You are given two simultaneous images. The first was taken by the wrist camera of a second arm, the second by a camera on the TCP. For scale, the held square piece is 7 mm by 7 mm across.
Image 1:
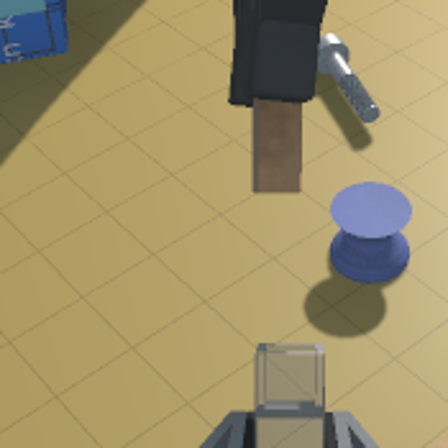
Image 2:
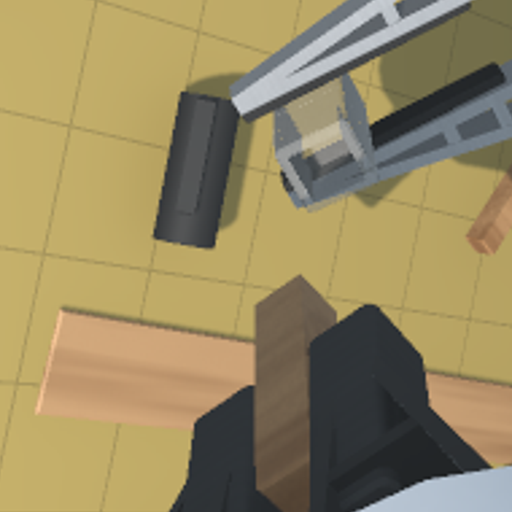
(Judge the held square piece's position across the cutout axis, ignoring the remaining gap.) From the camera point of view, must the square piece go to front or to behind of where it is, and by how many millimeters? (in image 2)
To front, 5.1 mm
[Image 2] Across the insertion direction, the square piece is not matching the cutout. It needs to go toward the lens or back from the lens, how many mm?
Toward the lens, 5.1 mm.
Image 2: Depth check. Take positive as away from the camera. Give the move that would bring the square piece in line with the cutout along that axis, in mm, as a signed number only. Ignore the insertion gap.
-5.1
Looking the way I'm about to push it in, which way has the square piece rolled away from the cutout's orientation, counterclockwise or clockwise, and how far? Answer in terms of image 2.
Counterclockwise, 12°.
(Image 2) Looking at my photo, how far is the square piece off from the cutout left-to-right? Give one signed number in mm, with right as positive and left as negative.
-5.5 mm
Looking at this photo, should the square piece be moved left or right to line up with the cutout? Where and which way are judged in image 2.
It should be moved right.
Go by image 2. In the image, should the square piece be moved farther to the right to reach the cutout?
Yes
